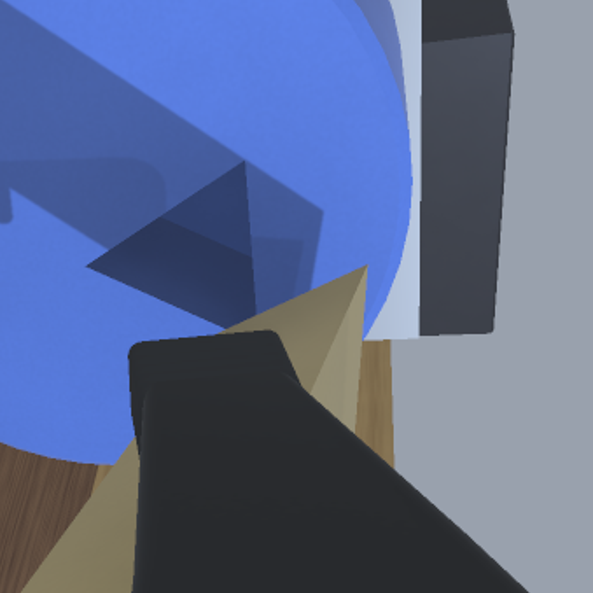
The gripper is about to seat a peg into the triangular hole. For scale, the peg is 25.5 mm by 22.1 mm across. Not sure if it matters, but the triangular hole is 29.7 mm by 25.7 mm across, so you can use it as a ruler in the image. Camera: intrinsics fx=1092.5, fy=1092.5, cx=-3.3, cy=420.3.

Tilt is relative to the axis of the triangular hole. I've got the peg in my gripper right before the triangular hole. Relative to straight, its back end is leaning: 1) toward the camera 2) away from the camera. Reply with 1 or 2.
1
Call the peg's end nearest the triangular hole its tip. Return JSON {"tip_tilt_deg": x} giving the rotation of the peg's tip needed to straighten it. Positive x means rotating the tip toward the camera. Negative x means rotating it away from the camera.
{"tip_tilt_deg": 7}
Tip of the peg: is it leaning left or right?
Right.
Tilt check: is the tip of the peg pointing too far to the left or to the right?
right
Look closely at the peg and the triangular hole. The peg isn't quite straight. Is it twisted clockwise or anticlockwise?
clockwise
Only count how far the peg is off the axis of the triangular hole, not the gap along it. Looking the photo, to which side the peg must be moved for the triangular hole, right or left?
Left
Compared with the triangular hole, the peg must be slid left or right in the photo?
Left
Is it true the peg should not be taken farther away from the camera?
Yes
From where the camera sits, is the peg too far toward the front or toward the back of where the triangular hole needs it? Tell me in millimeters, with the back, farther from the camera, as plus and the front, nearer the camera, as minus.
+6.1 mm
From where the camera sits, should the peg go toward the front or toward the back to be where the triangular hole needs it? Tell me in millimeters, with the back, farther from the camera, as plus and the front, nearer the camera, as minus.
-6.1 mm
